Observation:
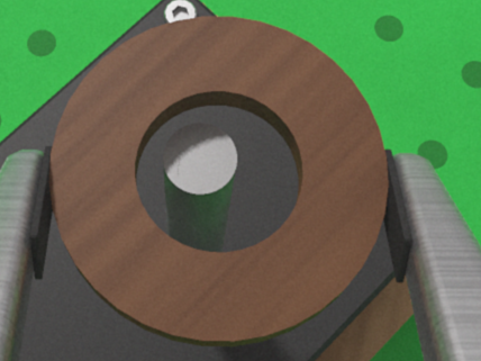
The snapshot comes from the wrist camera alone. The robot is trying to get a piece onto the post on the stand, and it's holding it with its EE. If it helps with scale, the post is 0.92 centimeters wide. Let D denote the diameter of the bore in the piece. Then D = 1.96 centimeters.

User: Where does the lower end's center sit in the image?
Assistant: (217, 181)
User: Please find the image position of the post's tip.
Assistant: (200, 158)
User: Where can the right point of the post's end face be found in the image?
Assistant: (237, 161)
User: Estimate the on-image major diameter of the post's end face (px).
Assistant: 74
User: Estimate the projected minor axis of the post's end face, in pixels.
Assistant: 70
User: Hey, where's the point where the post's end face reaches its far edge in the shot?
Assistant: (203, 123)
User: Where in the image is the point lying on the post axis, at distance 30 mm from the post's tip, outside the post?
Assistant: (205, 65)
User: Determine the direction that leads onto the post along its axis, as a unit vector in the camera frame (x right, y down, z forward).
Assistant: [-0.01, 0.34, 0.94]
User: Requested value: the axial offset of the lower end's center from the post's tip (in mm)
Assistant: 1.2
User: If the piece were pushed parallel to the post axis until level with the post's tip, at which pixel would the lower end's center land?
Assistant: (217, 184)
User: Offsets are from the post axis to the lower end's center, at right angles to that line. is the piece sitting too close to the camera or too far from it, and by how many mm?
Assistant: too close to the camera, 3.1 mm
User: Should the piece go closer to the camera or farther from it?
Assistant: Farther
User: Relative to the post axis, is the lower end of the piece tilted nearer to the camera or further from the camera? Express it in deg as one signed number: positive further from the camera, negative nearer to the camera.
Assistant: 0
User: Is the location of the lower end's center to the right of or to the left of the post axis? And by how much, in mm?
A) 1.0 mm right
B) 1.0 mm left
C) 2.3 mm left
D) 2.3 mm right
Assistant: D
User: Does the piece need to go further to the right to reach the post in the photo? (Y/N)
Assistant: N
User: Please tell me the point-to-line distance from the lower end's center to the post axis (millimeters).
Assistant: 3.9
